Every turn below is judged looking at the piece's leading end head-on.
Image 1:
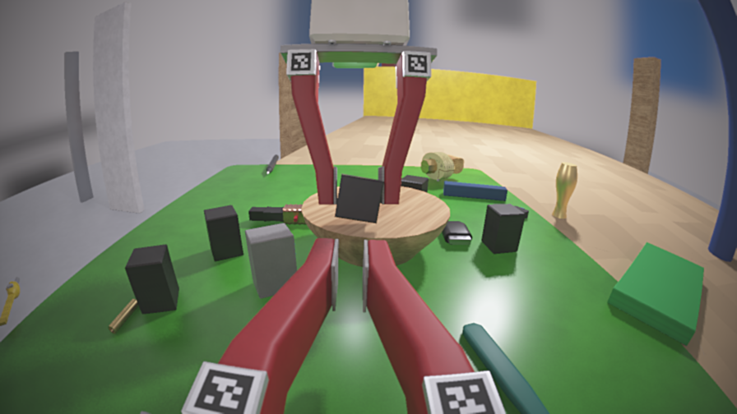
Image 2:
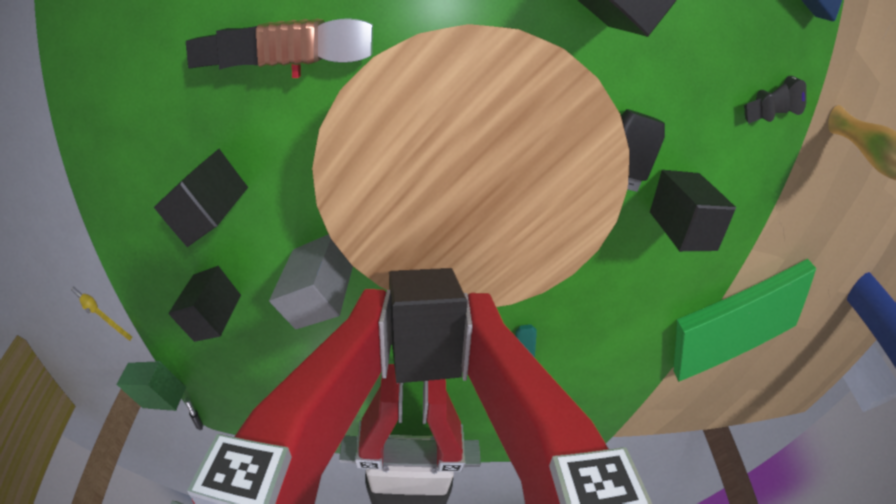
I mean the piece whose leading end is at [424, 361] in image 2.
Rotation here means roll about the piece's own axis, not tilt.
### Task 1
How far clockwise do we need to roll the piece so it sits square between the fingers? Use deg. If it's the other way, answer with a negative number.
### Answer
-10
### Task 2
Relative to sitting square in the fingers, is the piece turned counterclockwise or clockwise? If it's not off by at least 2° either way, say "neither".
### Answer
Clockwise
